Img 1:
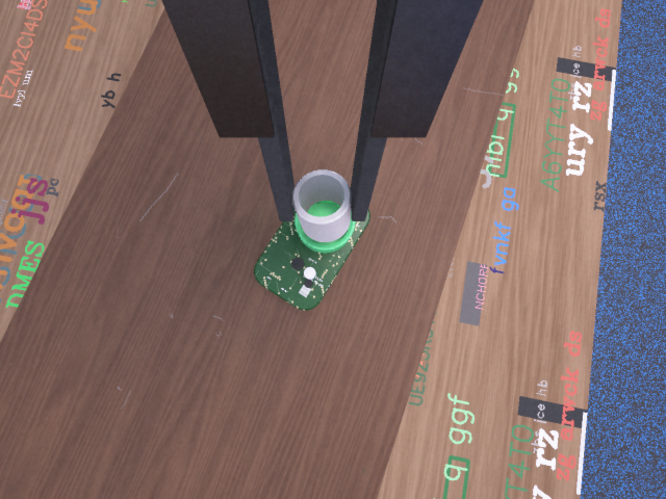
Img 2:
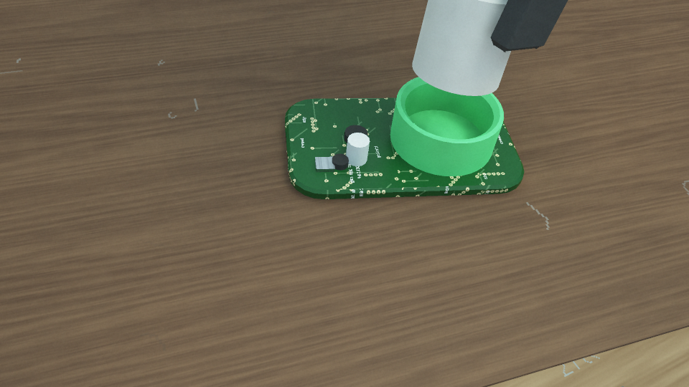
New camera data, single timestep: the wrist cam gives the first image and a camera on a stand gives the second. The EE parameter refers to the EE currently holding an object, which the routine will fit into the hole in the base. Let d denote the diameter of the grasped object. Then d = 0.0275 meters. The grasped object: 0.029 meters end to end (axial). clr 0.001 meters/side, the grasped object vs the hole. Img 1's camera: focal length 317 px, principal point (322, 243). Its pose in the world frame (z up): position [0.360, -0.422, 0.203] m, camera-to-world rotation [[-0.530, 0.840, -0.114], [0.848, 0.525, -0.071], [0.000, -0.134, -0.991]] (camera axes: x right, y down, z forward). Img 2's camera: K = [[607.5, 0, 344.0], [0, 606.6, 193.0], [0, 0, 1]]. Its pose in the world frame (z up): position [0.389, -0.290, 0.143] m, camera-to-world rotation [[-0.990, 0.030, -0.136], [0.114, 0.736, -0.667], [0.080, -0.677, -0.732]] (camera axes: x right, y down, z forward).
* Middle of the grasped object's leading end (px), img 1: (325, 218)
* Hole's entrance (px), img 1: (325, 220)
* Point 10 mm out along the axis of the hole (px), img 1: (325, 216)
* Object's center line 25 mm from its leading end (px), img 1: (322, 198)
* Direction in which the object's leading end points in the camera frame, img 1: [0.07, 0.29, 0.95]
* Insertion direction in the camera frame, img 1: [0.00, 0.13, 0.99]
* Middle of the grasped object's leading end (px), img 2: (455, 73)
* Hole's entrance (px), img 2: (450, 105)
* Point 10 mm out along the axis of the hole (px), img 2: (456, 81)
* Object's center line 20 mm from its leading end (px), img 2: (474, 11)
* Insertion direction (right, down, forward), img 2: [-0.08, 0.68, 0.73]
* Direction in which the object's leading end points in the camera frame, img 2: [-0.16, 0.78, 0.61]
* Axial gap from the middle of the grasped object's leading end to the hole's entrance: 0.014 m
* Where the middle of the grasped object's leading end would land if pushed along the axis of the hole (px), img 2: (446, 107)
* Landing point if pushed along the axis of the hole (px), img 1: (325, 223)
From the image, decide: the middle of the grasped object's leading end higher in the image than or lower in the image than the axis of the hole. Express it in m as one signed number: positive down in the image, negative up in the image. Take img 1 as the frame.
0.002
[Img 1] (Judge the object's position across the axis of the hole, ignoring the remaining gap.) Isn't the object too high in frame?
No
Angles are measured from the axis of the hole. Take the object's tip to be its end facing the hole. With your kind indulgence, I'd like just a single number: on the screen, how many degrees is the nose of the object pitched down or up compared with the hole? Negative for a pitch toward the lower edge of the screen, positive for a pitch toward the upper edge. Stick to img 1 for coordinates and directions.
-9°
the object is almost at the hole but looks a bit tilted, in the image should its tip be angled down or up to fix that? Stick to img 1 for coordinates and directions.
its tip should be angled up.
